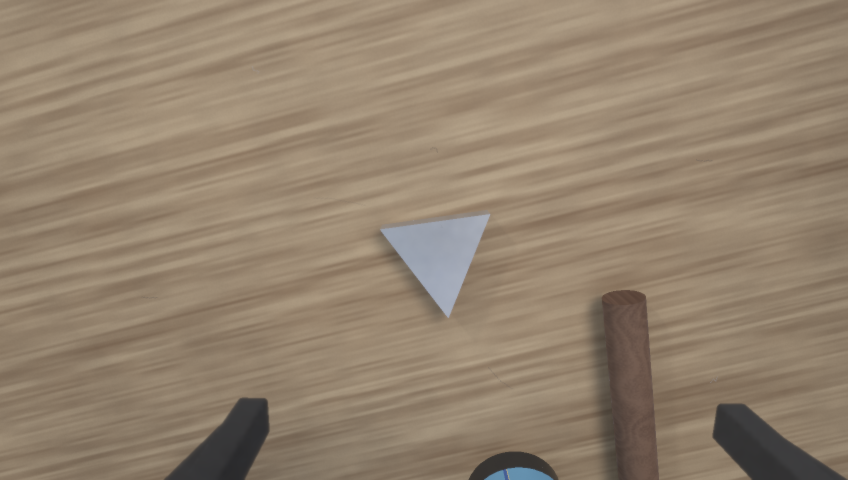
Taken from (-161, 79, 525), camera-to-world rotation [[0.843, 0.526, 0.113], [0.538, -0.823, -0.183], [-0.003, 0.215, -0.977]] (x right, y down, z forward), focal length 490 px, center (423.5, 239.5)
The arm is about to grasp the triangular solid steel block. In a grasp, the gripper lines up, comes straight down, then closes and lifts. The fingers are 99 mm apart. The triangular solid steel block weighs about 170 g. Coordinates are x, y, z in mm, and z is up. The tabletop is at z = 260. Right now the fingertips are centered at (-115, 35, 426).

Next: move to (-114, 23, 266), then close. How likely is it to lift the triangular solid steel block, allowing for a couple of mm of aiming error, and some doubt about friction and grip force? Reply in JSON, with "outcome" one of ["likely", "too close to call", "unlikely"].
{"outcome": "too close to call"}

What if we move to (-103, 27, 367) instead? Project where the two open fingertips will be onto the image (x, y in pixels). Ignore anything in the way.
(340, 352) and (625, 355)
